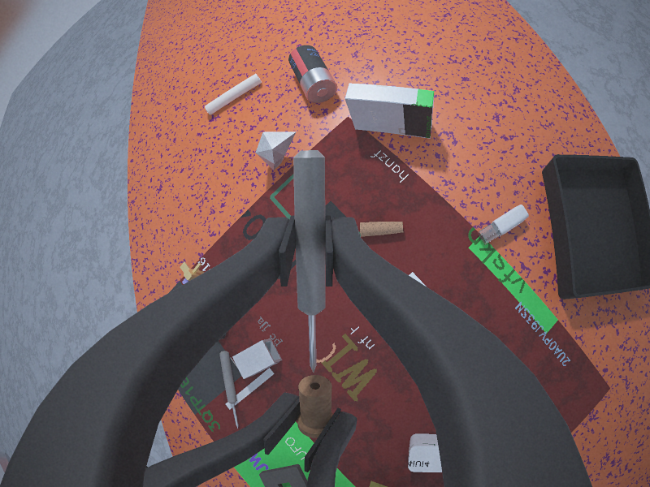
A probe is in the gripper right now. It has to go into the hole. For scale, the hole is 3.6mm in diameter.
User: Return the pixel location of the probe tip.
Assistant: [313, 372]

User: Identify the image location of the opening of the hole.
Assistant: [315, 385]

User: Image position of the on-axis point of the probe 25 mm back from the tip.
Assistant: [311, 313]

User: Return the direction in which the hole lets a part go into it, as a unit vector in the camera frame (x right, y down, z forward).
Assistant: [0.00, 0.93, 0.36]

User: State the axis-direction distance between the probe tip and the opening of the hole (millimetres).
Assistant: 4 mm

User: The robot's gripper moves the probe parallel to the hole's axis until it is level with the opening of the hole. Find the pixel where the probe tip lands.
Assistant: [313, 380]

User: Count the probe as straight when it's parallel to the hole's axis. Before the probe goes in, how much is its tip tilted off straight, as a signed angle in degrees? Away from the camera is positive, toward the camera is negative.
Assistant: -4°

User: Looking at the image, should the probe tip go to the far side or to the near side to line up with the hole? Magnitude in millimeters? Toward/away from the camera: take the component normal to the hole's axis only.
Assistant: near side, 3 mm

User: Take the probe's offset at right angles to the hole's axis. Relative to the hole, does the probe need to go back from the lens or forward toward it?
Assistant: Forward toward the lens, 3 mm.
